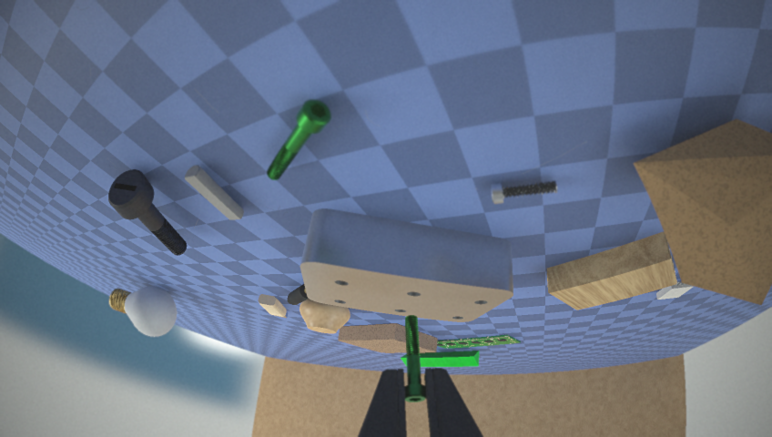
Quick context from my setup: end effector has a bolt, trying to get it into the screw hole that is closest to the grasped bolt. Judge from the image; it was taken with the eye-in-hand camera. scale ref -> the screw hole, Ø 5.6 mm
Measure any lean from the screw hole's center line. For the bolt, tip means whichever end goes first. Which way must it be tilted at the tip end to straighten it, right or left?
right
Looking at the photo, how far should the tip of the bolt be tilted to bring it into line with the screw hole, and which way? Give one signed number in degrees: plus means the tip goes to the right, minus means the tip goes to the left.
7°
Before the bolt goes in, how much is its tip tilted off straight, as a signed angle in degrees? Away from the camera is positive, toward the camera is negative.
+19°
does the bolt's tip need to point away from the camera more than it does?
no
